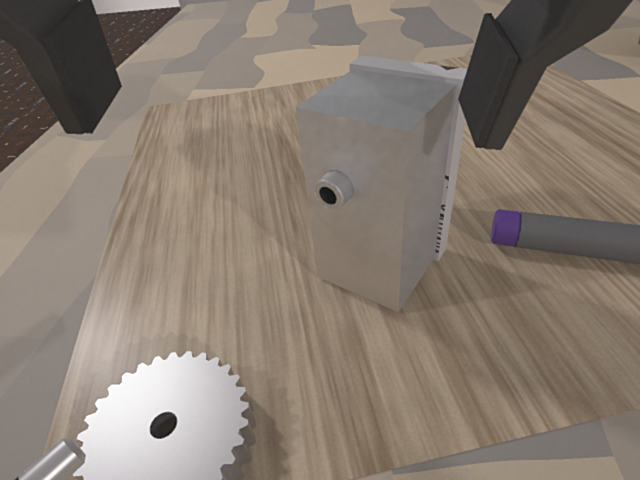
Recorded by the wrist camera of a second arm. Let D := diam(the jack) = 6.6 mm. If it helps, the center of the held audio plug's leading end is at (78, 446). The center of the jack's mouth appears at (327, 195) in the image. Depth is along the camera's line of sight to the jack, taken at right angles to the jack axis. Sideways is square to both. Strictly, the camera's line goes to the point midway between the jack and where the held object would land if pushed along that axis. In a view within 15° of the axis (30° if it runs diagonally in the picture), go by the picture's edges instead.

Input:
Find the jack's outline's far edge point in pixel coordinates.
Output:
(323, 200)

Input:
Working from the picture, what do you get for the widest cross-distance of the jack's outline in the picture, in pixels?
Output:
21

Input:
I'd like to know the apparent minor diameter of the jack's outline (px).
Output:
14

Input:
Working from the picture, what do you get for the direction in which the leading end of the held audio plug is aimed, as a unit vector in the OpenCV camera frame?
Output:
[0.61, -0.56, 0.56]

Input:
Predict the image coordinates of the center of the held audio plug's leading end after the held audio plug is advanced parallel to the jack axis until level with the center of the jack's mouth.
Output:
(331, 202)

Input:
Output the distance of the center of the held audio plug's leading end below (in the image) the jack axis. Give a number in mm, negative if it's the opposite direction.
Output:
+2.2

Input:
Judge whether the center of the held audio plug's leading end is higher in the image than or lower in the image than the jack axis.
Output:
lower
